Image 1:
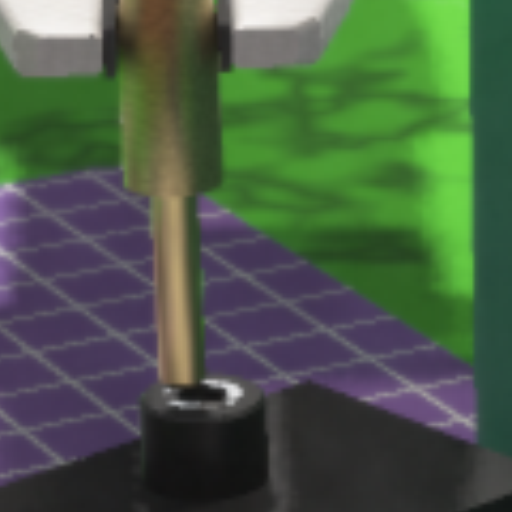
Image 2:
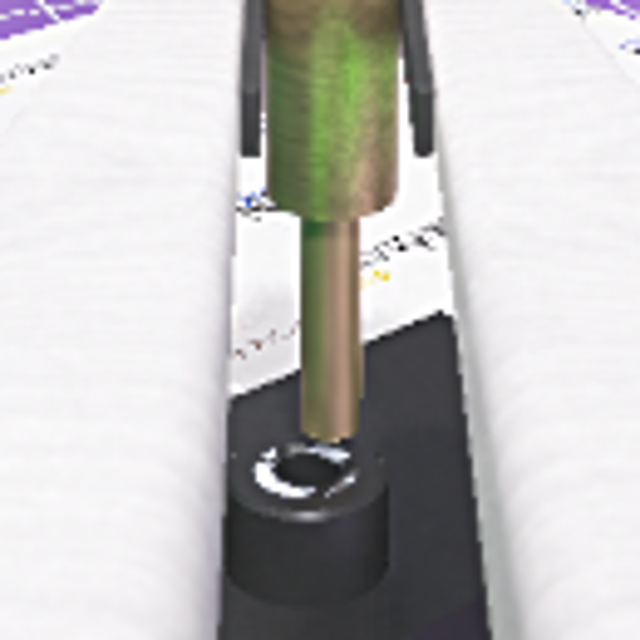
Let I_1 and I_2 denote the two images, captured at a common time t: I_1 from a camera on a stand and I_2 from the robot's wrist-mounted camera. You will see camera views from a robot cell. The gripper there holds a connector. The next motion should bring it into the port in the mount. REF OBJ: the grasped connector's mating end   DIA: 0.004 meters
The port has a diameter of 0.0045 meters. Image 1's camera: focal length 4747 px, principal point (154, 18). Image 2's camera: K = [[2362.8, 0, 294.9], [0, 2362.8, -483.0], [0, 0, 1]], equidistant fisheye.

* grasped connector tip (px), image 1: (182, 383)
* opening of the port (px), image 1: (202, 394)
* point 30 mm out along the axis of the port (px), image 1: (191, 57)
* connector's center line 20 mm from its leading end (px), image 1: (172, 158)
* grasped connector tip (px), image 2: (329, 432)
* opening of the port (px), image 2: (305, 470)
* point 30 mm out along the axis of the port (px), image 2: (301, 57)
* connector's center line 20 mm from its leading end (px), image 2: (331, 163)
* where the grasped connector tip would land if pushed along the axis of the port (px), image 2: (330, 455)
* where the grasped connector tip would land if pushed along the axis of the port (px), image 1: (183, 403)
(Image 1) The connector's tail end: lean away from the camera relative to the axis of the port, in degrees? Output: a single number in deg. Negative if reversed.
0
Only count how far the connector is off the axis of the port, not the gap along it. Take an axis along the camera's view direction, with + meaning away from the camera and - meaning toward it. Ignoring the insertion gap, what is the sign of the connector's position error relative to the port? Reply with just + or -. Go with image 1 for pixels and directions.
-
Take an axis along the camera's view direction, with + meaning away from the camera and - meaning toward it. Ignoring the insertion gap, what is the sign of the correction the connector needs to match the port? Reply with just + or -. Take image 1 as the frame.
+
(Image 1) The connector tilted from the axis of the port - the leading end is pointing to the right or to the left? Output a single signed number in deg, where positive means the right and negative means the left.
1
